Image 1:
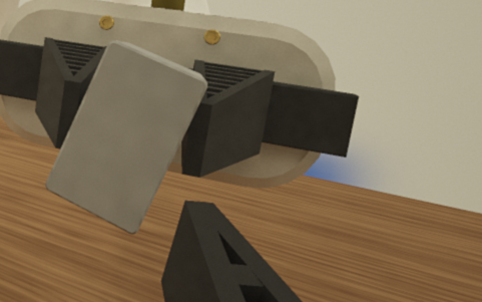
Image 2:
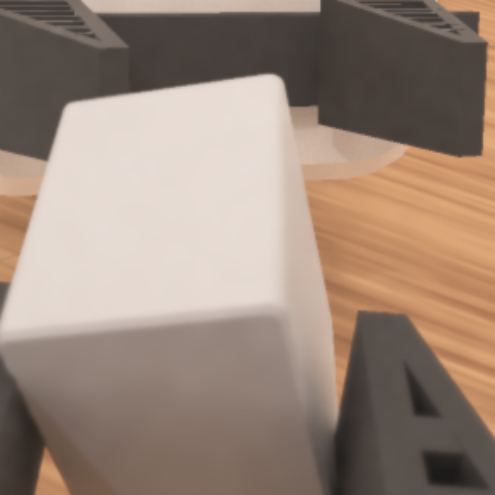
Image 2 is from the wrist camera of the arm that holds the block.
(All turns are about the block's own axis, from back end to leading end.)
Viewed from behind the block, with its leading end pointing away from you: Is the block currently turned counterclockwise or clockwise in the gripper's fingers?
counterclockwise

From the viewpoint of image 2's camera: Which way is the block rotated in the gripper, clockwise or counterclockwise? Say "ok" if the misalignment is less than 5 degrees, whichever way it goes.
counterclockwise

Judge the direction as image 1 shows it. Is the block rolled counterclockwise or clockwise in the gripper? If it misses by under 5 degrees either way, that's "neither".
clockwise

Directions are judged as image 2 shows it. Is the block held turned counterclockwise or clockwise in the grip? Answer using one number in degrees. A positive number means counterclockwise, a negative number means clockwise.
15
